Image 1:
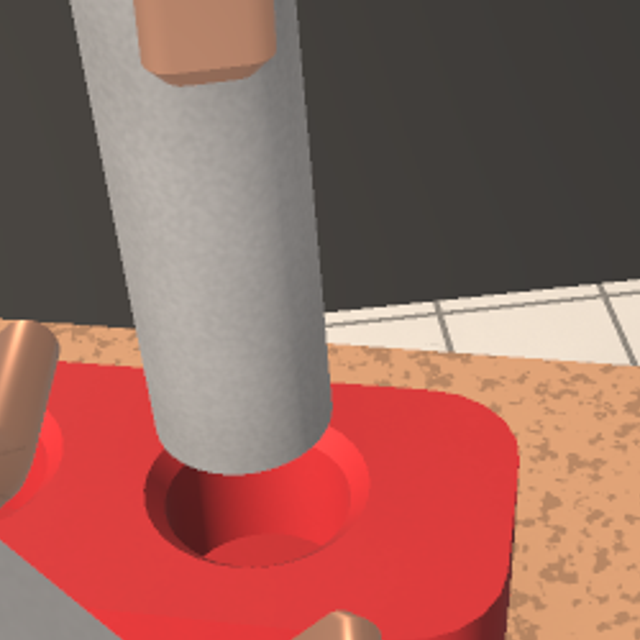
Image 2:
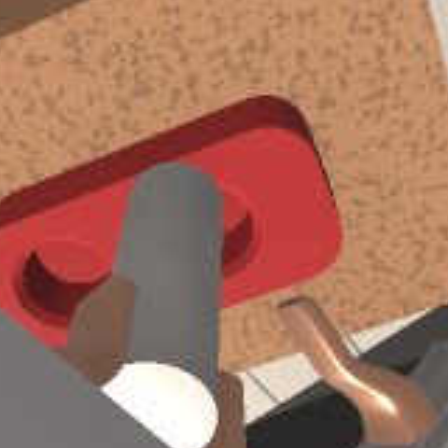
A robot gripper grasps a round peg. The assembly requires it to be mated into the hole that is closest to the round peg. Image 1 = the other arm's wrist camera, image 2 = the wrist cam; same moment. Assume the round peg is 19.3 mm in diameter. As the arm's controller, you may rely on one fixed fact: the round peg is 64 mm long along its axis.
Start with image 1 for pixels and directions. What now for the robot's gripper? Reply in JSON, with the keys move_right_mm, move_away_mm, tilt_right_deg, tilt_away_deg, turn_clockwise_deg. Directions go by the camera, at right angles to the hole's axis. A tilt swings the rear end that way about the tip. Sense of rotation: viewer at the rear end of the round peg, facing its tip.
{"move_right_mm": 0.7, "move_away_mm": -9.6, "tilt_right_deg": 2, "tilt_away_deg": 1, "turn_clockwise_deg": 0}
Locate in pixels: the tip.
(243, 411)
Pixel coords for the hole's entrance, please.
(256, 485)
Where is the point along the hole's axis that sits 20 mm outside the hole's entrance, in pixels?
(243, 334)
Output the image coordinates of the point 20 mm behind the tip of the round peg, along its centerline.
(222, 263)
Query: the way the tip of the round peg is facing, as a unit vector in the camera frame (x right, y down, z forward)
[0.09, 0.72, 0.69]
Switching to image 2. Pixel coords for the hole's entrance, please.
(207, 232)
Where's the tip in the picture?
(175, 205)
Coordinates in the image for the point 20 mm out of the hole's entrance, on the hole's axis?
(206, 280)
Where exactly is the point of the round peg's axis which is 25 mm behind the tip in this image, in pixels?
(167, 269)
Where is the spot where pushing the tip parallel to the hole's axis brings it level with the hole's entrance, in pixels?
(176, 201)
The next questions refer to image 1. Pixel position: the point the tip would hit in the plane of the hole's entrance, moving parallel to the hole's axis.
(244, 425)
